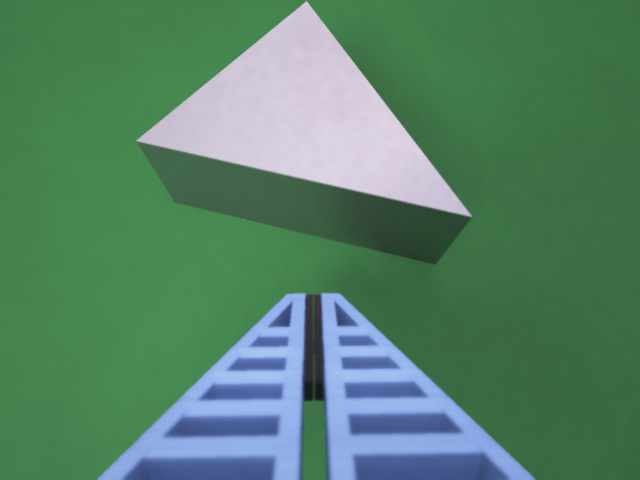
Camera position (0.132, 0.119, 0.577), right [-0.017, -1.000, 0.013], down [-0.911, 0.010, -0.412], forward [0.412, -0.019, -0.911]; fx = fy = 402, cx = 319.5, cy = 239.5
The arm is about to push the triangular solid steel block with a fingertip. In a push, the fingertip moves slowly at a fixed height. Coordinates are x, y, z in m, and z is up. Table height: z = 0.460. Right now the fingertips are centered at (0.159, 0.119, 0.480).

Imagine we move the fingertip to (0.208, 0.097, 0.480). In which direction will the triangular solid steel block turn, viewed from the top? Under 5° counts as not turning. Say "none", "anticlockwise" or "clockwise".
anticlockwise

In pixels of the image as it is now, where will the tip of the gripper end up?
(385, 142)

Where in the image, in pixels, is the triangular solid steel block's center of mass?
(302, 145)
